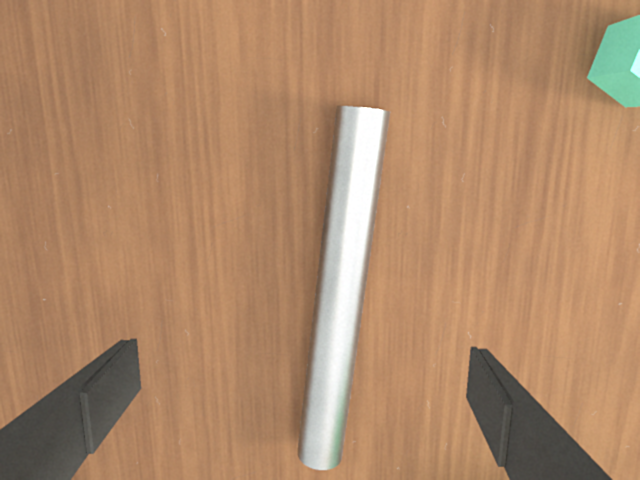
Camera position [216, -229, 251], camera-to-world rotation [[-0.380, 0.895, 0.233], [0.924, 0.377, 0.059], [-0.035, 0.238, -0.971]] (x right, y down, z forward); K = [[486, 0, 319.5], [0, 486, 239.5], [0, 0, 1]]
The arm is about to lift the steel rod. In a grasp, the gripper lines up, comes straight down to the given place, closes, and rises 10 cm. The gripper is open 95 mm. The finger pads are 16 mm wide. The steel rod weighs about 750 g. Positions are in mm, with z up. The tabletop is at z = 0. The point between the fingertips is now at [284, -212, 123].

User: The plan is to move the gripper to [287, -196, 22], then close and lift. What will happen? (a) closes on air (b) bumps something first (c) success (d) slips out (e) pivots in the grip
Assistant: d

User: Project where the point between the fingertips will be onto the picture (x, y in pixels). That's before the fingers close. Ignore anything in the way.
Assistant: [343, 284]

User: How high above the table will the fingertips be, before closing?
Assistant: 22 mm
